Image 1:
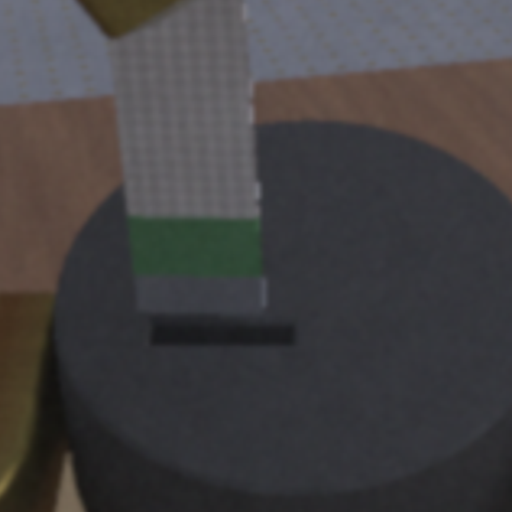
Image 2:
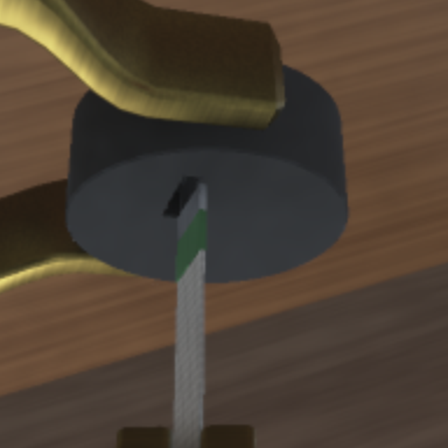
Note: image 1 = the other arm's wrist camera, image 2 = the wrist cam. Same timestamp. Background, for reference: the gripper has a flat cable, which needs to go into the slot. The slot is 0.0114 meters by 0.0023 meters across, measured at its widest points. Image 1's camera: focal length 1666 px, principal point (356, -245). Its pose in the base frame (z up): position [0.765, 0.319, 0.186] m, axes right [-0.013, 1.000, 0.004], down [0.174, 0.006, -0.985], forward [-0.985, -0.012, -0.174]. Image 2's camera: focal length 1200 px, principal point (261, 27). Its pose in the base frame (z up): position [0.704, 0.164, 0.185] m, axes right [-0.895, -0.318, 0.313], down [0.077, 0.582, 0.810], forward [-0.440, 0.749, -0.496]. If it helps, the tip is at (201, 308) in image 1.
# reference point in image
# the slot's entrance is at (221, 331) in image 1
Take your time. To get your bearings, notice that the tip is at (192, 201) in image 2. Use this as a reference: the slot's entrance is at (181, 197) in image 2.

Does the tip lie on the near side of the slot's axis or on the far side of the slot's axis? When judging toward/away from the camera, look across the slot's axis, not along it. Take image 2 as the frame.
Near side
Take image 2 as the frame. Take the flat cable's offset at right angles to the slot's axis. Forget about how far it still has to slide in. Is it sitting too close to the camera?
Yes
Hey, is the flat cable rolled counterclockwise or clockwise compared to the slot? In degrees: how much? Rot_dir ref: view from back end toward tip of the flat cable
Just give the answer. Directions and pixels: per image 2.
3° clockwise
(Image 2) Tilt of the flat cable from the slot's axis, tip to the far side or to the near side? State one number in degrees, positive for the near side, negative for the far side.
-1
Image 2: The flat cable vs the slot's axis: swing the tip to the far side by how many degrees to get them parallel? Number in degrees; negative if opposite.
-1
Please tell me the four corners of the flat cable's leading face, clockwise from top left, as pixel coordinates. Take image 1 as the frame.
(140, 302), (264, 305), (263, 314), (138, 311)
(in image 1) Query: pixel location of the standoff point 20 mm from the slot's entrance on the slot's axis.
(211, 134)
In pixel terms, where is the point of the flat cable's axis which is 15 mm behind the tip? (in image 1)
(189, 164)
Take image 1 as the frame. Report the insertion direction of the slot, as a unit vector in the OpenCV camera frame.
[0.00, 0.89, 0.46]
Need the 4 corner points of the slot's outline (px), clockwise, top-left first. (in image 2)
(184, 176), (200, 178), (179, 217), (163, 215)
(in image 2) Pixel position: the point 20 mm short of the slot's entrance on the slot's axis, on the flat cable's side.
(179, 333)
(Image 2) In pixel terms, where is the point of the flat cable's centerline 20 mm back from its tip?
(189, 337)
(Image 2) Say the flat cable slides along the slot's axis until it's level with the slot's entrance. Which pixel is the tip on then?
(192, 193)
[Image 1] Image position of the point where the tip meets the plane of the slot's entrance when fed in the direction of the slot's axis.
(202, 321)
